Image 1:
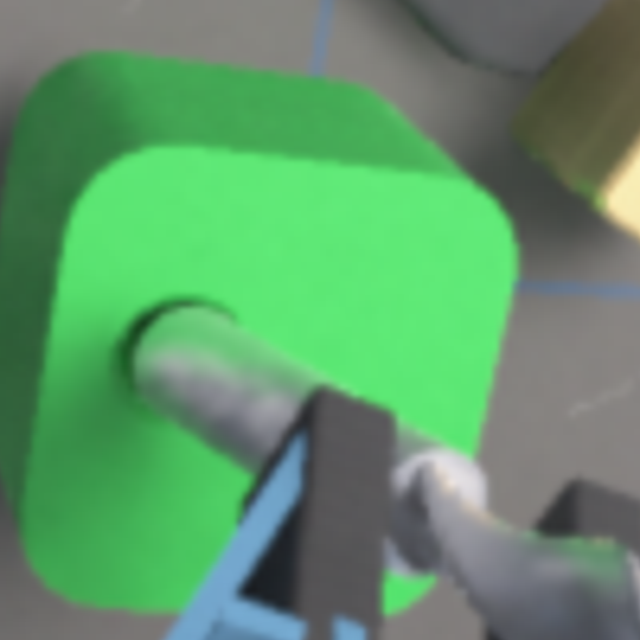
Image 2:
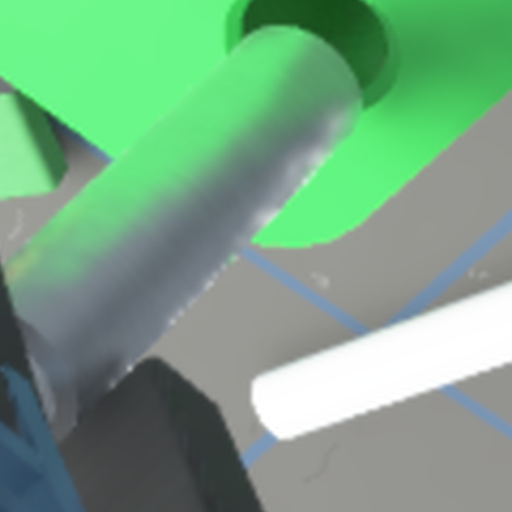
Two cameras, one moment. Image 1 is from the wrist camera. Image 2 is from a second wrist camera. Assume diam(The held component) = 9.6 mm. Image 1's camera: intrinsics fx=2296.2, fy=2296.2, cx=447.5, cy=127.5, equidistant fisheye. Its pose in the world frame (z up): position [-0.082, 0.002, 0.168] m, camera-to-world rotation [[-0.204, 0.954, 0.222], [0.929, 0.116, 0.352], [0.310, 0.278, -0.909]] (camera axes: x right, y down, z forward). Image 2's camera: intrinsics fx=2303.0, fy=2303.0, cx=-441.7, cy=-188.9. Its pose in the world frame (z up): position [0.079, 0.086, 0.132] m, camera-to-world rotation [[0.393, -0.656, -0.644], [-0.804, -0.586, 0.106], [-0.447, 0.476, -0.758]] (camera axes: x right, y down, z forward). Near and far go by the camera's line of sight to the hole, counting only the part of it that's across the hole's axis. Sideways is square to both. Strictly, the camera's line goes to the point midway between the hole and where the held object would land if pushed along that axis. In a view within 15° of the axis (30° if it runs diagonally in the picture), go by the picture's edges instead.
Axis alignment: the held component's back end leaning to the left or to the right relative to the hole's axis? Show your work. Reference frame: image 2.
Leading end at [302, 81]
30 mm back along its center line: [78, 303]
If it were straight, that would be at [201, 363]
The difference has a component of 136.1 px to the left
At about 17.2 px/mm, that's 136.1 / 17.2 = 7.9 mm
Its back end leans asin(7.9 / 30) = 15° that way, so its leading end points to the right
=> Left
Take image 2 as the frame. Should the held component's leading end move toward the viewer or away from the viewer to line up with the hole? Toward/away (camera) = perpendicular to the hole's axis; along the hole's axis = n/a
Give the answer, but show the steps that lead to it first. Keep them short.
Image 2: leading end at [302, 81], hole at [310, 46]
Image 1: leading end at [181, 359], hole at [181, 361]
Let g be the gap along the axis, d the offset away from image 2's camera, and s the offset to the right in image 2
s ≈ 0.3 mm
In image 2 it looks 2.5 mm out along the axis: 0.59 g + 0.81 d = 2.5
In image 1 it looks -0.2 mm out along the axis: 0.42 g - 0.87 d - 0.25 s = -0.2
Solving: g = 2.4 mm, d = 1.3 mm
=> Toward
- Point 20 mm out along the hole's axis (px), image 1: [235, 458]
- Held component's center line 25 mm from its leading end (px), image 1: [333, 455]
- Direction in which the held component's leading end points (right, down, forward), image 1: [-0.55, -0.20, 0.81]
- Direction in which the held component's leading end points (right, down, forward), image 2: [0.67, -0.38, 0.64]
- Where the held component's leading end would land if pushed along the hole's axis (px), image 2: [309, 62]
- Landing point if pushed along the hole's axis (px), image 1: [175, 348]
